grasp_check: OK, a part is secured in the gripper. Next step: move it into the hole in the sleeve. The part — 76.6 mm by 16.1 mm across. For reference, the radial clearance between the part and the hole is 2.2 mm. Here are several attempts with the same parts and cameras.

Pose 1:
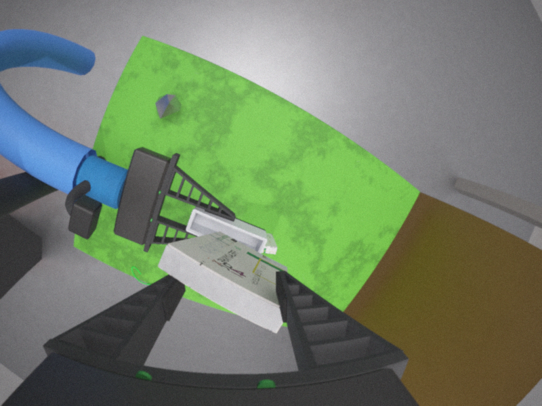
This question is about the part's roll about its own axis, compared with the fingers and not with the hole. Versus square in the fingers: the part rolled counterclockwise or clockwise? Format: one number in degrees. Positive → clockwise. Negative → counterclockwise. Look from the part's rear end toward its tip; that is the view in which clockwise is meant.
28
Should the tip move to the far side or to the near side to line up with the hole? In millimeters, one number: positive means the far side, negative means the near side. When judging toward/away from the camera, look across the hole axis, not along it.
-7.4
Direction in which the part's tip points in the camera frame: [0.04, 0.05, 1.00]
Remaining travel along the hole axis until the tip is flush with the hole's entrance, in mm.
Unclear from this far: probably 24 to 51 mm. A closer look would help.

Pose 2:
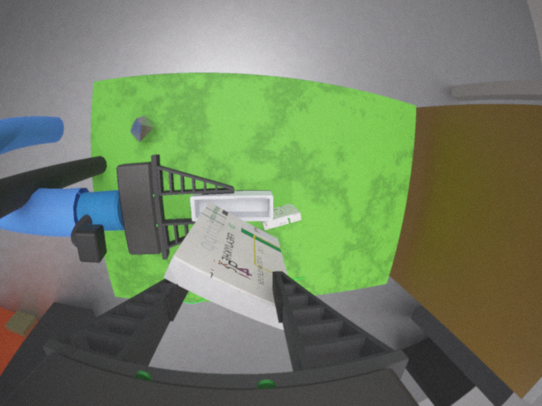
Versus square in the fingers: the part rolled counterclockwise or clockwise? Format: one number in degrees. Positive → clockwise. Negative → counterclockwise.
31
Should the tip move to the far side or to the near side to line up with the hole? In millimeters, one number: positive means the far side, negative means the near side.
-10.2
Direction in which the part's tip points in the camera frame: [-0.09, -0.25, 0.96]
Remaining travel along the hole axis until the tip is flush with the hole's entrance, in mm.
Unclear from this far: probably 18 to 45 mm. A closer look would help.
